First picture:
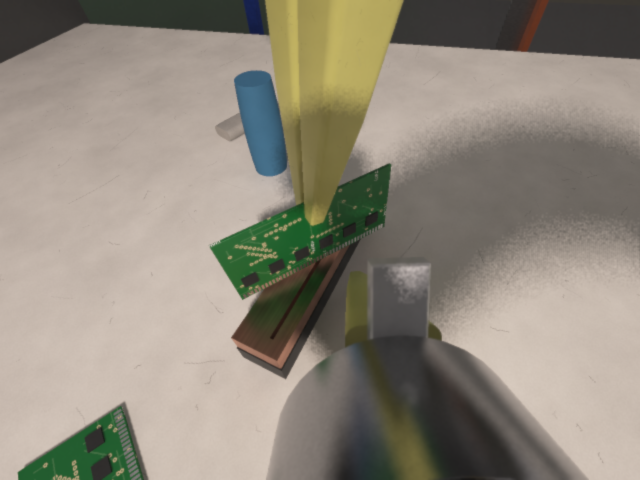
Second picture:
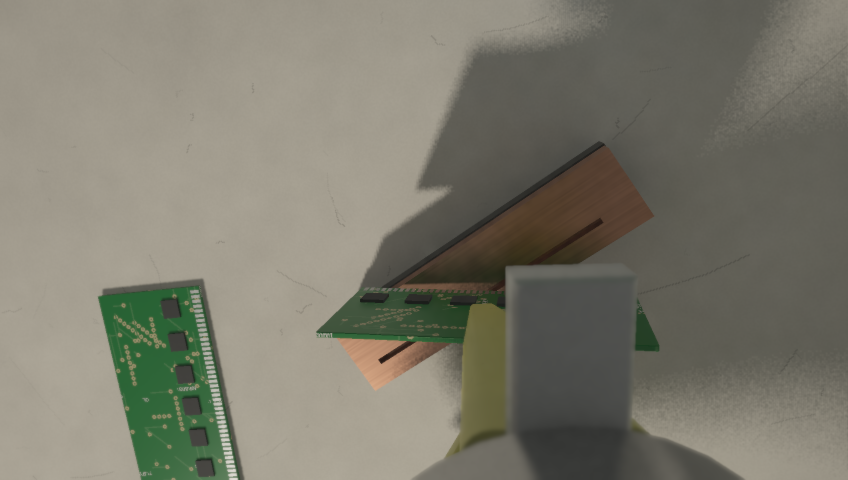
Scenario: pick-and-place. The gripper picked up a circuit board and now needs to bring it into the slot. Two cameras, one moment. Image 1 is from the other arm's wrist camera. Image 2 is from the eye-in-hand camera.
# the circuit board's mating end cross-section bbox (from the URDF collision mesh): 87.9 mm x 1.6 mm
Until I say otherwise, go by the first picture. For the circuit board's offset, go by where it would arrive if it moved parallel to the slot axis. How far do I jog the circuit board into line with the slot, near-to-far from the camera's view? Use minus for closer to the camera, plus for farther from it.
-2.5 mm

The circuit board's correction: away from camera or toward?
Toward the camera.

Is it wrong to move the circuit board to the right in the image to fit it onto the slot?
Yes

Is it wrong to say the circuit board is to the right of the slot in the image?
No

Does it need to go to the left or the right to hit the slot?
left

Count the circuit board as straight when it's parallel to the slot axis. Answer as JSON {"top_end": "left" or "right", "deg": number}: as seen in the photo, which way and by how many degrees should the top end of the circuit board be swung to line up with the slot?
{"top_end": "right", "deg": 2}

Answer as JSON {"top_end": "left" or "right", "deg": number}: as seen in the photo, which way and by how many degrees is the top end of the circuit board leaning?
{"top_end": "left", "deg": 2}

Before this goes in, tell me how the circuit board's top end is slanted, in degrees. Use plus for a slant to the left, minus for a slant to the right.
+2°

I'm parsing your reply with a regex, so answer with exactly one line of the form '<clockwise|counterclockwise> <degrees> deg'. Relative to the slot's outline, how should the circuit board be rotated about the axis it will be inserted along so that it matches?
counterclockwise 34 deg

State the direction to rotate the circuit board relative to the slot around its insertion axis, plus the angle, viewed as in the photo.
counterclockwise, 34°

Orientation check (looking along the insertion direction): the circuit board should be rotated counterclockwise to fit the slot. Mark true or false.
True
